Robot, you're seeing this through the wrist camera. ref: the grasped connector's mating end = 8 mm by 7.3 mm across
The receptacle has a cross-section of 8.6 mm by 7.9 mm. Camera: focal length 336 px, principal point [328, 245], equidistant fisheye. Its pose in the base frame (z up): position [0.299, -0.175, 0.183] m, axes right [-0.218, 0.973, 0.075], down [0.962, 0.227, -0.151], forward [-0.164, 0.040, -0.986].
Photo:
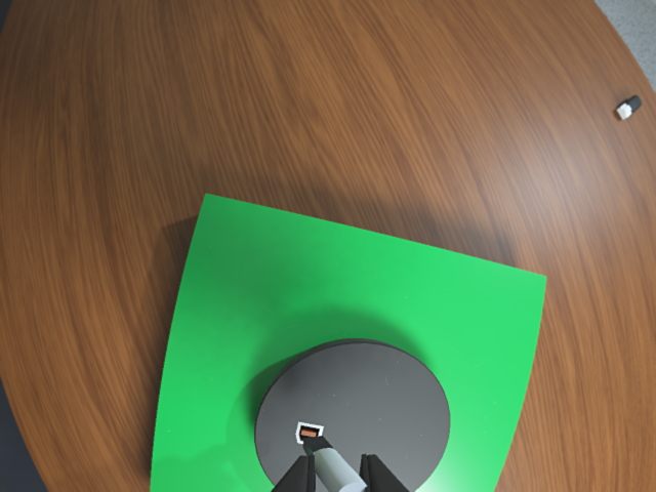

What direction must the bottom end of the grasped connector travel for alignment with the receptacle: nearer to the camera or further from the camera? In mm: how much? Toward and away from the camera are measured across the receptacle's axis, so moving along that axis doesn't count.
Further, 3.4 mm

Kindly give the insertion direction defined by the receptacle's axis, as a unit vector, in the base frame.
[0.00, 0.00, -1.00]

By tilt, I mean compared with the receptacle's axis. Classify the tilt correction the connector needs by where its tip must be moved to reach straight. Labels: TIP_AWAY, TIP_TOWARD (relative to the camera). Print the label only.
TIP_AWAY

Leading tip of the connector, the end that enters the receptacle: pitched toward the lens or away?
Toward the lens

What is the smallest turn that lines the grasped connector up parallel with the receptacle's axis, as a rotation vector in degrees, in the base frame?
[18, 0, 0]

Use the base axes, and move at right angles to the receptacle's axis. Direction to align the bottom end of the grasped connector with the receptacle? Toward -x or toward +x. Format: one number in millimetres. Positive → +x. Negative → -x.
+3.6

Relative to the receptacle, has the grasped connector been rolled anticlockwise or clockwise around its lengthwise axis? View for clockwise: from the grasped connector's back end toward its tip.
Anticlockwise

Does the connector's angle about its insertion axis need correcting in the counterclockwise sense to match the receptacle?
No.
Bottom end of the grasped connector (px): [312, 444]
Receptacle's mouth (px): [308, 434]
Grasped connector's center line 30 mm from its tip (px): [344, 485]
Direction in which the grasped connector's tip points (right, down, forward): [-0.37, 0.07, 0.93]
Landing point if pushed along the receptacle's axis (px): [311, 427]
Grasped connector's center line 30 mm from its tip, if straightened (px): [315, 483]
